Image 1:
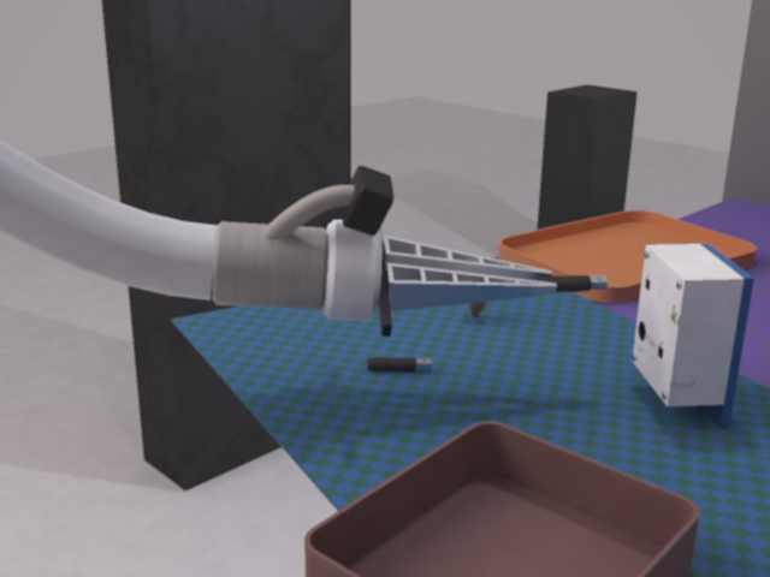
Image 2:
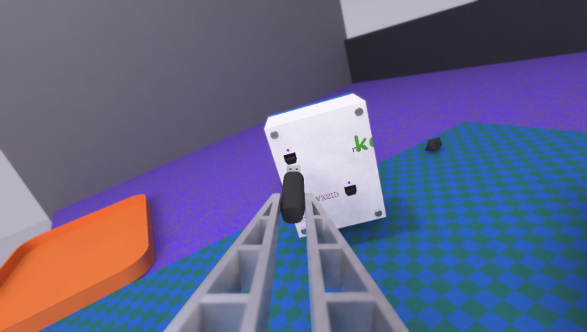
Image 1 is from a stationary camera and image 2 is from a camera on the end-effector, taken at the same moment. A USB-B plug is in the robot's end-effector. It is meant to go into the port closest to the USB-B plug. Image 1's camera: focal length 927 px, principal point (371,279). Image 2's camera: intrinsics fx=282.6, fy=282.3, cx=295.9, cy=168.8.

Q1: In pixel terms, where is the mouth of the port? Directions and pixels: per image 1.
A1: (647,284)
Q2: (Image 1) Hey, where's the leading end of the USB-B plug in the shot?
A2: (606,282)
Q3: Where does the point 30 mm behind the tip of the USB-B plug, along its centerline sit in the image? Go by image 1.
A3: (563,283)
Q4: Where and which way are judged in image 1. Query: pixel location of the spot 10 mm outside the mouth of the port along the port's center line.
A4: (633,284)
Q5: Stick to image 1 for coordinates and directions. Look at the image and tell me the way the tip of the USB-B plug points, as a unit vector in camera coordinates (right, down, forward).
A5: [1.00, -0.02, 0.05]
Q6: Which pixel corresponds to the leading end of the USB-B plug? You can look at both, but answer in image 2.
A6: (293,171)
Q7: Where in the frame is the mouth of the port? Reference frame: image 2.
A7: (290,158)
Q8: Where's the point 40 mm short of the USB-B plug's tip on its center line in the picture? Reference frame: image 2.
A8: (292,205)
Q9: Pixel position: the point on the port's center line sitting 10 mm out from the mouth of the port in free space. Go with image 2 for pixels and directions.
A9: (290,164)
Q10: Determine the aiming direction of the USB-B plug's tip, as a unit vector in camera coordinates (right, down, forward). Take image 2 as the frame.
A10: [0.01, -0.39, 0.92]
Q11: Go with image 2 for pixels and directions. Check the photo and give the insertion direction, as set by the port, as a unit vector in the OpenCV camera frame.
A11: [-0.02, -0.37, 0.93]
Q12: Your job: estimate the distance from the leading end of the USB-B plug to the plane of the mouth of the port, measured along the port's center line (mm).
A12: 31.1 mm
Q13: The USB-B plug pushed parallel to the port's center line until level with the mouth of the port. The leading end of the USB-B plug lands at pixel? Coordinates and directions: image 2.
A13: (293,154)
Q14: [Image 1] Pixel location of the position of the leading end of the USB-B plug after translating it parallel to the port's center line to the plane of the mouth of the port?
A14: (649,281)
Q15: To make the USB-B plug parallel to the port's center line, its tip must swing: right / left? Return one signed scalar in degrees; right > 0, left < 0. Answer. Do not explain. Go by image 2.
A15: -1
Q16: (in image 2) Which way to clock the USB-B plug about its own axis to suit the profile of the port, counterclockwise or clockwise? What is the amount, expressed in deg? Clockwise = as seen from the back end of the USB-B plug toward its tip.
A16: Counterclockwise, 15°
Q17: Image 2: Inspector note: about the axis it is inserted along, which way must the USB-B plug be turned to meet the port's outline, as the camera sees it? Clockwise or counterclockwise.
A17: counterclockwise
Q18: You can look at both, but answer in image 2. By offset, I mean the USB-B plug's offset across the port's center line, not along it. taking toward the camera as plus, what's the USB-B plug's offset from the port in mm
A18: +3.5 mm
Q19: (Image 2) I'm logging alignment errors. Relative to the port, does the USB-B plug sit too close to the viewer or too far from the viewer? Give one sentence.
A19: It sits too close to the viewer.
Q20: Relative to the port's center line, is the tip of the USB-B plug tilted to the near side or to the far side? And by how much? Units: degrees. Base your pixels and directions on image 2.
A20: Near side, 1°
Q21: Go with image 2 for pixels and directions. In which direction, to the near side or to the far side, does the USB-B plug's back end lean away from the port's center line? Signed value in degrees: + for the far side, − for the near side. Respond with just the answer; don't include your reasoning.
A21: 1
